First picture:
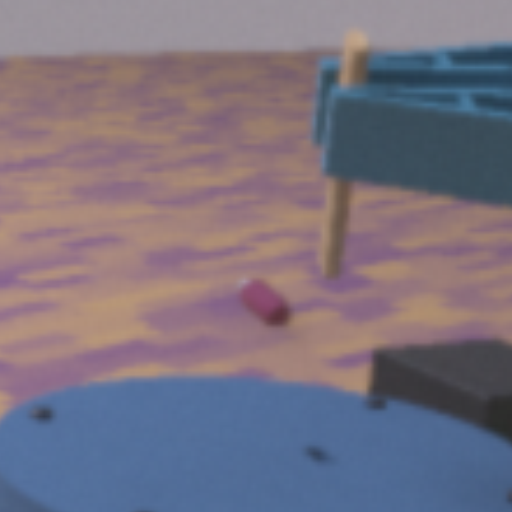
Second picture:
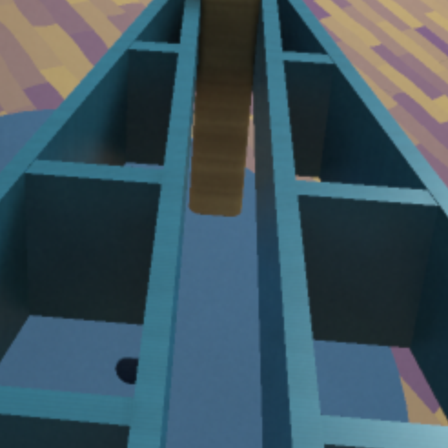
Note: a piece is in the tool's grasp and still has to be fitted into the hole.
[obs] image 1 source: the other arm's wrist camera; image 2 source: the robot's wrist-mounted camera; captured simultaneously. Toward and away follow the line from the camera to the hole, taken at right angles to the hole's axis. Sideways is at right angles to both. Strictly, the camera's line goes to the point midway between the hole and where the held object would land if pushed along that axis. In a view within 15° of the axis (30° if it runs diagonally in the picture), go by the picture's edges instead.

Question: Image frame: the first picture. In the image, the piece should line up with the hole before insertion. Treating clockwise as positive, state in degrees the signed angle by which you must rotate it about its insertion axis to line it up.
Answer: -15°
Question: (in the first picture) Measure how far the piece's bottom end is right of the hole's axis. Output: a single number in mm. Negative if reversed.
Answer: -2.9
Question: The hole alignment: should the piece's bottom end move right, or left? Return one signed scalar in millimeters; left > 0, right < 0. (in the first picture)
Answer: -2.9
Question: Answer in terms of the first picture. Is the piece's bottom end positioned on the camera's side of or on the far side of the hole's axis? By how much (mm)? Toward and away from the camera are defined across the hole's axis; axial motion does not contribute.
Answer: 1.5 mm to the camera's side
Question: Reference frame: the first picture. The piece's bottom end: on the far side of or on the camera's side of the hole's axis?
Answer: Camera's side
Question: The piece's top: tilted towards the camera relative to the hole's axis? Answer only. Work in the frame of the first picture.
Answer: Yes
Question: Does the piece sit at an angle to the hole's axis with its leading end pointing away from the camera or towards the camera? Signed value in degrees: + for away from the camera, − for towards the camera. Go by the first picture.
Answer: +18
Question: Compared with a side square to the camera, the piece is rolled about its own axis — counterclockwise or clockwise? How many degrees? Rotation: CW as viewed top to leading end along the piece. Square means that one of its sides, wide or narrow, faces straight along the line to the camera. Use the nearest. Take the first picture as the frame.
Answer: Can't tell exactly from this view: probably between 26° clockwise and 22° counterclockwise. A closer look or another angle would help.
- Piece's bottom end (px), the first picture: [329, 269]
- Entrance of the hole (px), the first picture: [321, 455]
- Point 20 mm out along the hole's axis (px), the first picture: [333, 360]
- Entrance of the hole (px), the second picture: [142, 371]
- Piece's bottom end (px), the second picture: [215, 209]
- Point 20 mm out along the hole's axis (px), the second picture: [179, 299]
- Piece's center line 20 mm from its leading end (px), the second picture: [222, 106]
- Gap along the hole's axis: 38.5 mm
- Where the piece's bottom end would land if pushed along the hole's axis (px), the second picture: [140, 354]
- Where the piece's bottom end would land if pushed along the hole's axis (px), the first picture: [307, 456]
